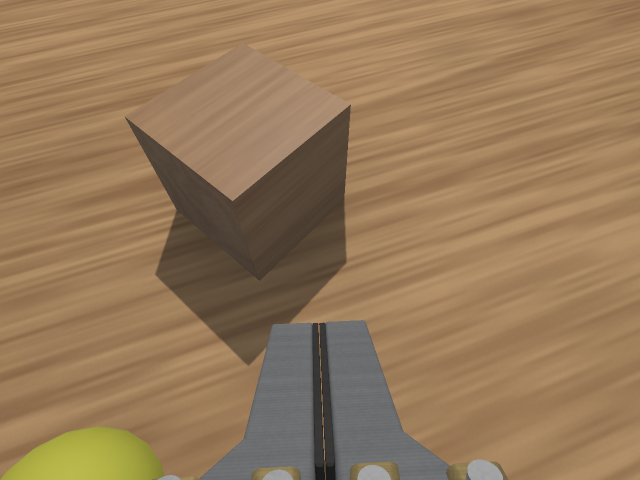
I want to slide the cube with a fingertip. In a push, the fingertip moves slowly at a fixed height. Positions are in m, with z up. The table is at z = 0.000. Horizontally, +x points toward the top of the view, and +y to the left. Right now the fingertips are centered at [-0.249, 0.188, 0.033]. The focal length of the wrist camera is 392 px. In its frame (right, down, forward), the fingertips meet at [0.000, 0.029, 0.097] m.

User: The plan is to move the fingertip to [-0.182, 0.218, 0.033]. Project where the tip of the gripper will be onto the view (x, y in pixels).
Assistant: [230, 158]

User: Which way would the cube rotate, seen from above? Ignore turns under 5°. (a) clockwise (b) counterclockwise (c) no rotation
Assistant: a
